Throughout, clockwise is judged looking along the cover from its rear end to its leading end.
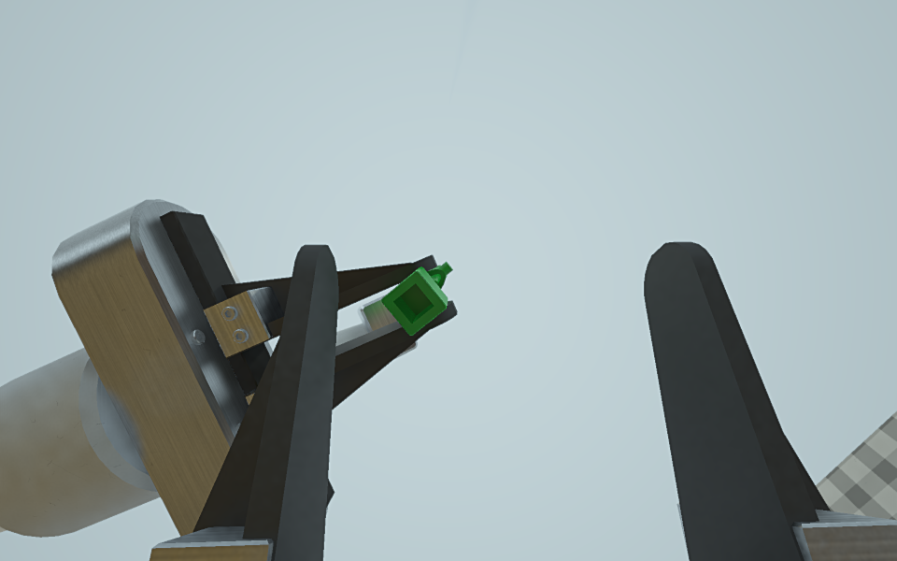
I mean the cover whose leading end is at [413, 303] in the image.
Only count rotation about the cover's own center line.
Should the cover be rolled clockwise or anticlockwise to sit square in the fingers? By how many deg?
anticlockwise, 16 deg

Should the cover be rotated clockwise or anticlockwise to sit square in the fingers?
anticlockwise
